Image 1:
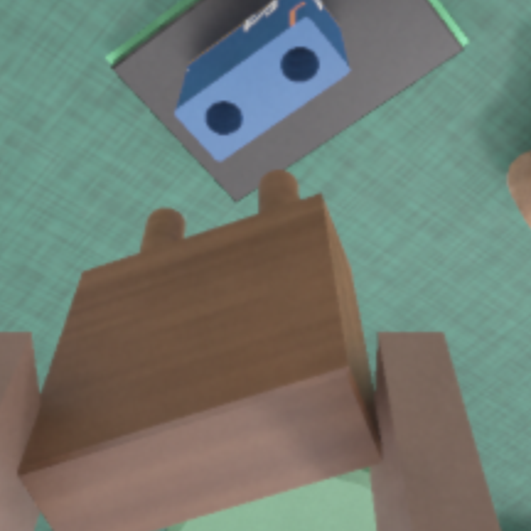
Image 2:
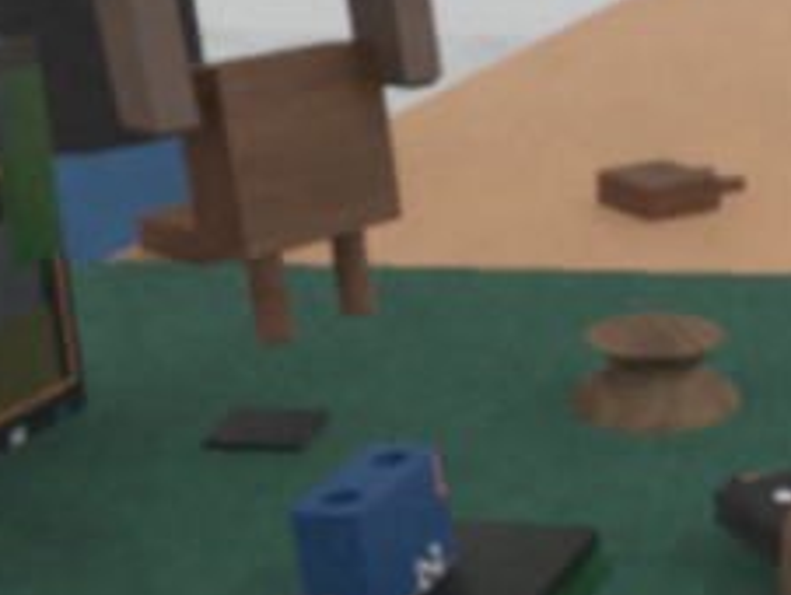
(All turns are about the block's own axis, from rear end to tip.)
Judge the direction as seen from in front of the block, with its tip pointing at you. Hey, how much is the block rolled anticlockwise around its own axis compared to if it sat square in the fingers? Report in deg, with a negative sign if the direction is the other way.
-19.9
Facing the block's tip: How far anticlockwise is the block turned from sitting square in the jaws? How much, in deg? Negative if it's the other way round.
-19.9
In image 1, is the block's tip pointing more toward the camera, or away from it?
away
